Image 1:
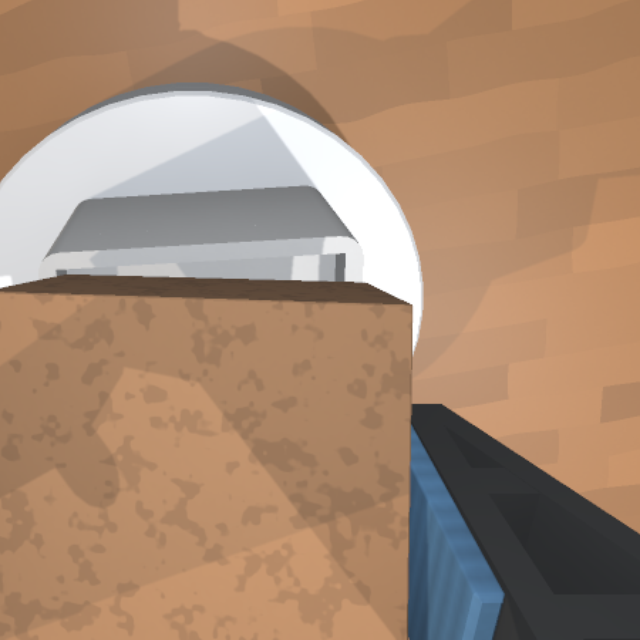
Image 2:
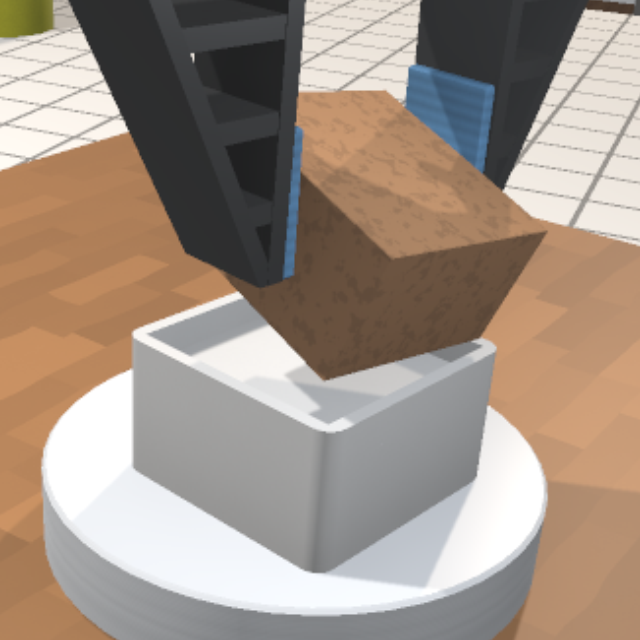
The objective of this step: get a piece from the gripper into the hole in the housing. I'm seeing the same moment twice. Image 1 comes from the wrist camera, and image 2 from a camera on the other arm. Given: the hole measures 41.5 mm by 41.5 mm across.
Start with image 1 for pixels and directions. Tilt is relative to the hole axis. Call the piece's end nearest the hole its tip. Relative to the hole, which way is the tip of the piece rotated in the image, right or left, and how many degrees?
Right, 6.4 degrees
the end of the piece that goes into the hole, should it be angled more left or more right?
left
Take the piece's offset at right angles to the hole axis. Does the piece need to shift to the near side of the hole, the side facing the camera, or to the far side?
far
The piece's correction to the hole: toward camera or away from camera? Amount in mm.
Away from camera, 1 mm.
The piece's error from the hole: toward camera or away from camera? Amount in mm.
Toward camera, 1 mm.
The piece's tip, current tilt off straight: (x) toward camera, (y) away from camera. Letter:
y
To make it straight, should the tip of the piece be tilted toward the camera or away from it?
The tip should be tilted 20.9° toward the camera.
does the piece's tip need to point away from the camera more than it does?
no
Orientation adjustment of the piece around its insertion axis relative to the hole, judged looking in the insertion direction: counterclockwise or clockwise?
counterclockwise
